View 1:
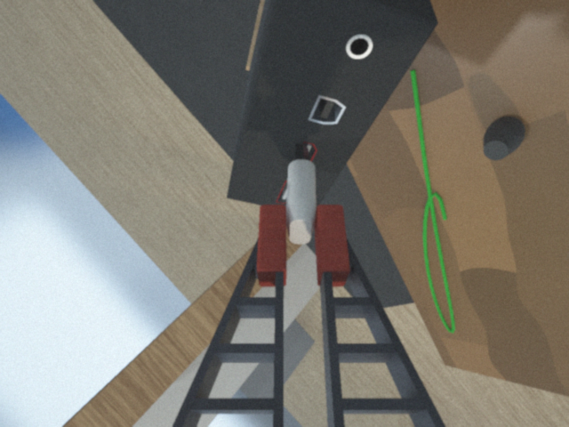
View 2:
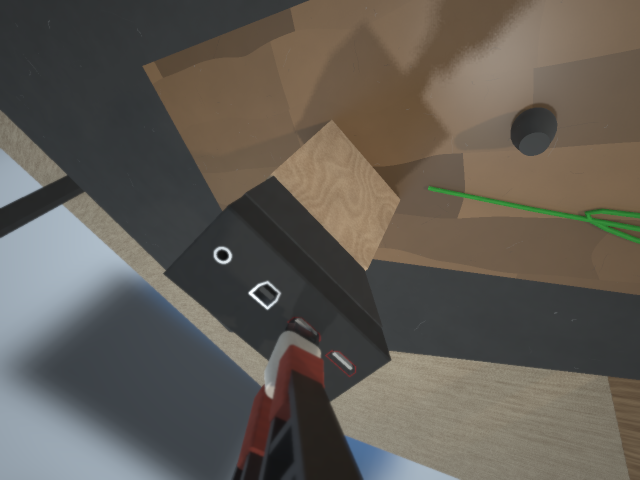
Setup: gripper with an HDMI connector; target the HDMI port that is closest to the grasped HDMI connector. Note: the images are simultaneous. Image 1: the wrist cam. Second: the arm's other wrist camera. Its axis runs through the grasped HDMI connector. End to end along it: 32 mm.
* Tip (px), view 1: [301, 159]
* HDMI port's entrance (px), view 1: [304, 158]
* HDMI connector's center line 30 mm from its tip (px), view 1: [300, 226]
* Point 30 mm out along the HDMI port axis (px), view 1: [301, 231]
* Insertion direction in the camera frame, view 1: [0.06, -0.83, 0.55]
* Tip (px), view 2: [303, 332]
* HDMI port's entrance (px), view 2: [306, 329]
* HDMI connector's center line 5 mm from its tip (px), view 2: [301, 340]
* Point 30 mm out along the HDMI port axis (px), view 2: [299, 392]
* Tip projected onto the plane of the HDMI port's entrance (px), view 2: [303, 331]
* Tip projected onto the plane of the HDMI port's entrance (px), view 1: [301, 157]
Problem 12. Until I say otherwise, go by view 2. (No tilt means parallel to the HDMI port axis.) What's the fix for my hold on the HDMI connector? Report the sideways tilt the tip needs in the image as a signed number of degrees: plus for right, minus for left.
-6°
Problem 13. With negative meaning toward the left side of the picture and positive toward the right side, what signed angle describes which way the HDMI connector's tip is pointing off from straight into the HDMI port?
+6°
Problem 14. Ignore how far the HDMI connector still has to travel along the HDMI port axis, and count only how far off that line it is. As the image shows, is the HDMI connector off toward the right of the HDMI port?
No
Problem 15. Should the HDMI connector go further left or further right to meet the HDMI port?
right
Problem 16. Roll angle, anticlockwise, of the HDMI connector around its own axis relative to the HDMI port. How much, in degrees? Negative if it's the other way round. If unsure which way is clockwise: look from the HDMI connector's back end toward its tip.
16
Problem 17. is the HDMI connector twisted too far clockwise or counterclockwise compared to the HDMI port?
counterclockwise
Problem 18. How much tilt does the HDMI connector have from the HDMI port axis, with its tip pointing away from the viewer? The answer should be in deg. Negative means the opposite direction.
4
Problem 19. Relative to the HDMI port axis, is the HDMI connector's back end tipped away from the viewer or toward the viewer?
Toward
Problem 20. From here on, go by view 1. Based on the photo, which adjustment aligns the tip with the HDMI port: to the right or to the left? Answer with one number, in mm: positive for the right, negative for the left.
1
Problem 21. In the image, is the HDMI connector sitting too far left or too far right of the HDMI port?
Left
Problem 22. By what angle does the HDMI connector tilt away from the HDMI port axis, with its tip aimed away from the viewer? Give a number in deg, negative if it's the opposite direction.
7
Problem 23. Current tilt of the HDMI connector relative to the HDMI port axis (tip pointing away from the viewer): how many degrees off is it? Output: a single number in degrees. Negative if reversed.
7
